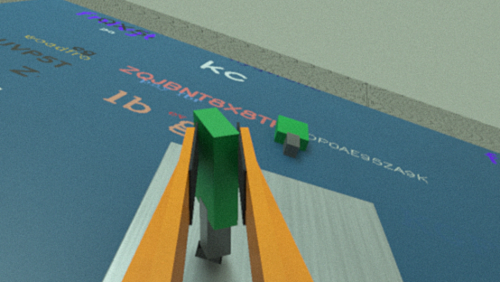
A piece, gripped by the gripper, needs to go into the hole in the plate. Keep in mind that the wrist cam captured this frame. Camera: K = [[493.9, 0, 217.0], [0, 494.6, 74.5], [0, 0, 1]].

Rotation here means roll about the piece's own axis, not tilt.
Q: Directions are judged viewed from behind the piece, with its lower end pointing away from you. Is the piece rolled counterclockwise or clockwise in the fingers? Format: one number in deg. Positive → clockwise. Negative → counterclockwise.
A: -19
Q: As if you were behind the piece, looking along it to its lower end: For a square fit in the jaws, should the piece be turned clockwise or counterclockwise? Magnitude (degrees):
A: 19° clockwise
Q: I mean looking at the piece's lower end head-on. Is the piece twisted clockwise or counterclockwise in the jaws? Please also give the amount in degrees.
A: 19° clockwise
